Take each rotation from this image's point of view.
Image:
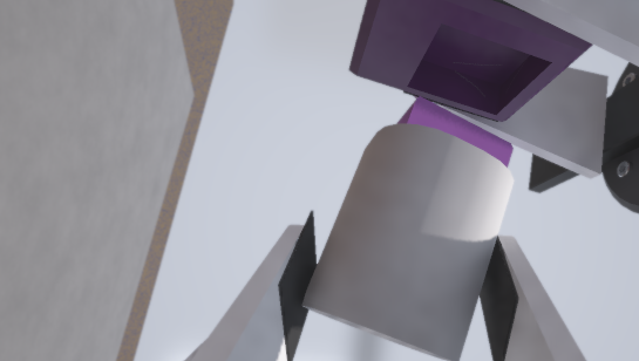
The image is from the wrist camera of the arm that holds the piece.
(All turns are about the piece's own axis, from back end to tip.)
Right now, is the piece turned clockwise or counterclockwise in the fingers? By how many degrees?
19° clockwise
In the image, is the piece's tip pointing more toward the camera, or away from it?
Away
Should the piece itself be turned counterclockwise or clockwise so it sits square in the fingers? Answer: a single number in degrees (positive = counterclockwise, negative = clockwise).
19
